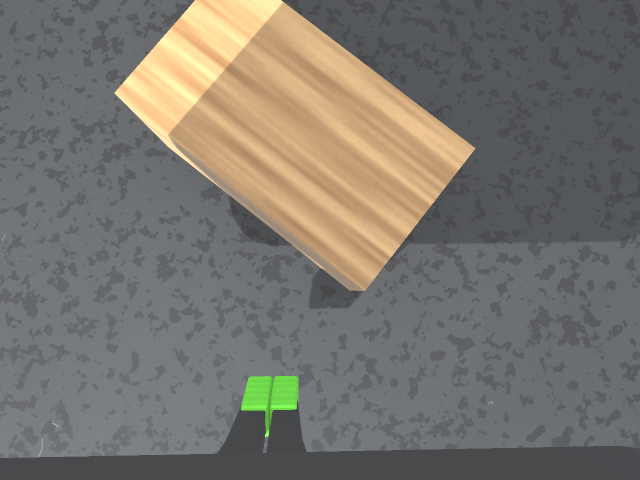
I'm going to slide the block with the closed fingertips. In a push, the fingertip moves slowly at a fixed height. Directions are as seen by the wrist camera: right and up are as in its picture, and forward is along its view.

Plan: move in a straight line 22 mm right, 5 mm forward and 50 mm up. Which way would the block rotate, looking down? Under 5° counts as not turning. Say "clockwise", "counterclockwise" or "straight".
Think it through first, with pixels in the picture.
The push goes from (273, 389) to (359, 198).
In the picture, it goes mostly up.
The center of mass is at (297, 148).
The push's line passes right of the center of mass.
Pushing up, right of the center of mass, turns it counterclockwise.
Answer: counterclockwise
